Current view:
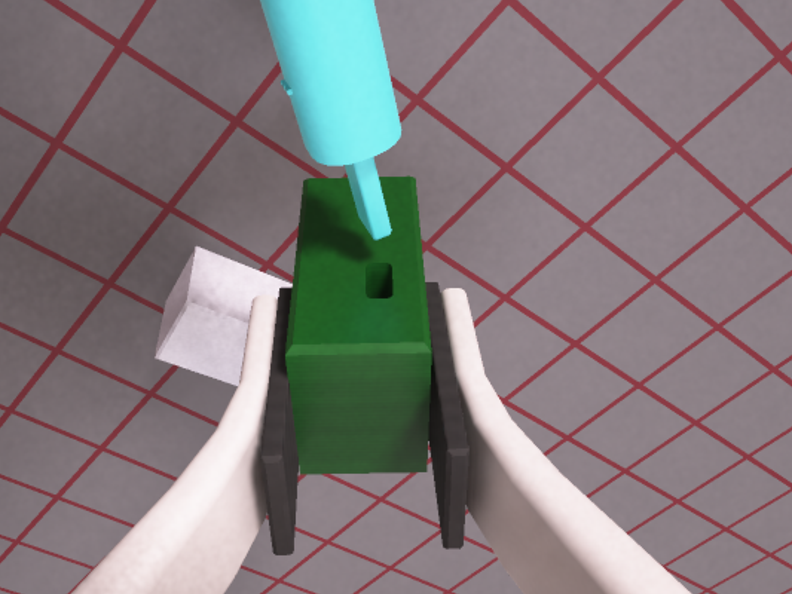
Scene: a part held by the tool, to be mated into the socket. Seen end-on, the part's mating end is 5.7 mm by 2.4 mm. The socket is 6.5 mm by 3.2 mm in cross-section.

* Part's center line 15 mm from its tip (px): (346,115)
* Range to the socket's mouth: 9.4 cm
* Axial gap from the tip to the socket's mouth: 5.0 mm
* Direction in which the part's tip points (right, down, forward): [0.22, 0.76, 0.61]
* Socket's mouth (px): (379,280)
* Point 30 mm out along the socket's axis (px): (374,38)
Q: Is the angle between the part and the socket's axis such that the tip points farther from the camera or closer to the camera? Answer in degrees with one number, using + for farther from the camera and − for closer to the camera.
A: 0
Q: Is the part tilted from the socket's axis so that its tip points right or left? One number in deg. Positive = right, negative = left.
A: +11
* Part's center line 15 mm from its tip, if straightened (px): (373,113)
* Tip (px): (375,226)
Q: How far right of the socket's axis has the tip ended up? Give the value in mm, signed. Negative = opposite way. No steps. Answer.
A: -0.3
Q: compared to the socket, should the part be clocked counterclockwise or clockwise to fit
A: clockwise
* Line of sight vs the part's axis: 55 degrees
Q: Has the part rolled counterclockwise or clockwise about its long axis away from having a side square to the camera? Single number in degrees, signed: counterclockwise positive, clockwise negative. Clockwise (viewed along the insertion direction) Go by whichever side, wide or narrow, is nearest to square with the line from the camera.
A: +12
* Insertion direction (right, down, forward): [0.03, 0.77, 0.63]
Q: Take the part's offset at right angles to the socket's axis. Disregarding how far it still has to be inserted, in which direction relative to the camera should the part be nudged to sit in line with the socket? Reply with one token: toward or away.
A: toward
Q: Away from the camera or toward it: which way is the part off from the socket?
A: away
